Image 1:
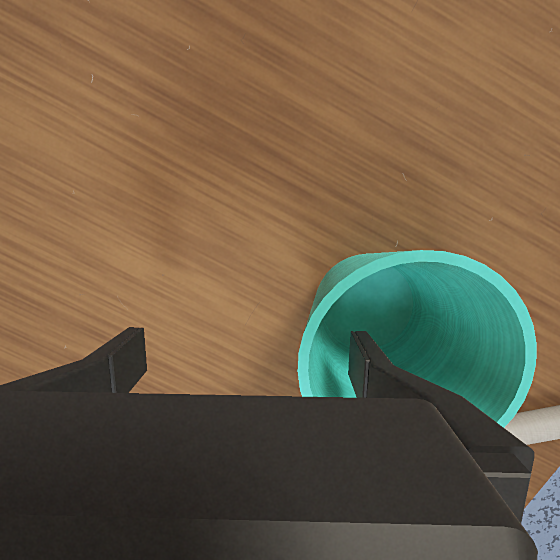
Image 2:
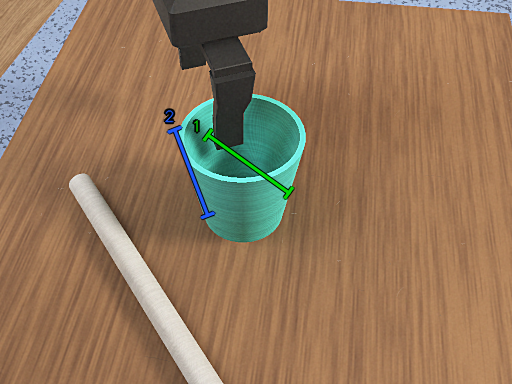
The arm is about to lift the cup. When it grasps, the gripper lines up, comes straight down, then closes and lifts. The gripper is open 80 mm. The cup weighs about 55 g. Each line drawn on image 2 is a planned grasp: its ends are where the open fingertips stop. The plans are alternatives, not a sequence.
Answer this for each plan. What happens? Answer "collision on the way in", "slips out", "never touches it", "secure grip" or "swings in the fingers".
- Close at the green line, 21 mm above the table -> collision on the way in
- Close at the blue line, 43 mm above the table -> collision on the way in
